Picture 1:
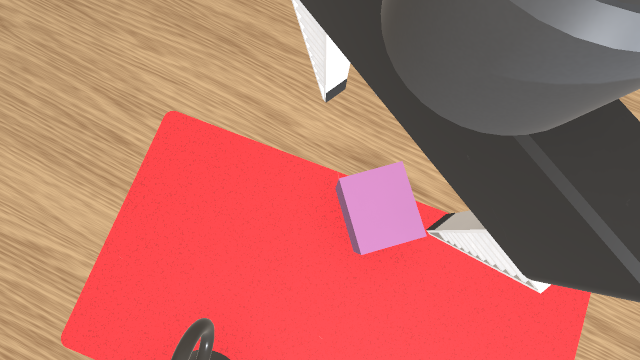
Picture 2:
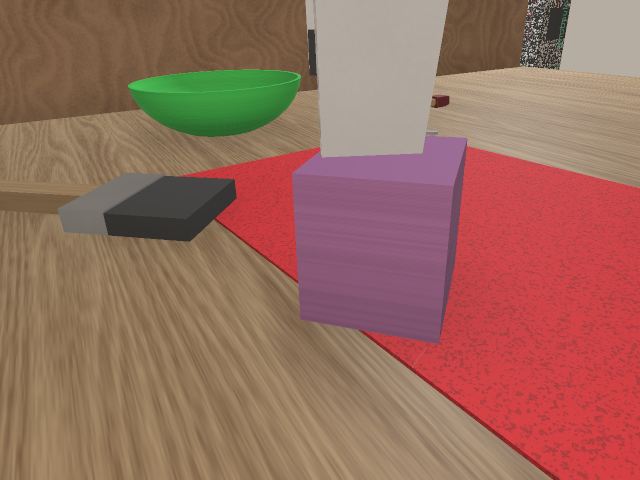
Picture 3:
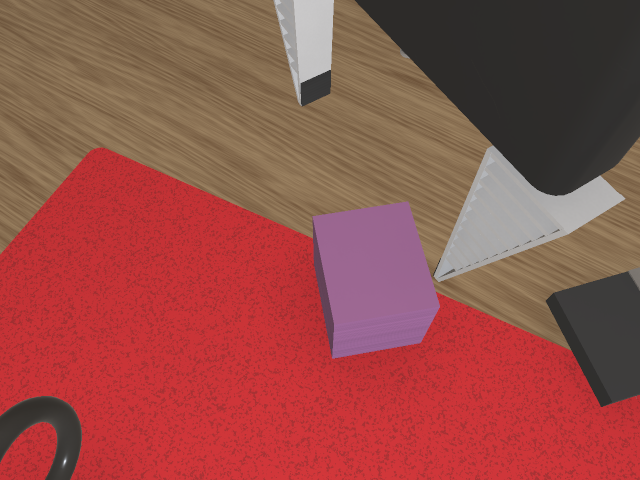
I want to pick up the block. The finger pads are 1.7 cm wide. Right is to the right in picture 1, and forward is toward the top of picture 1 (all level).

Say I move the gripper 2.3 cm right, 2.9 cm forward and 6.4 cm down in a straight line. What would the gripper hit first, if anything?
Nothing
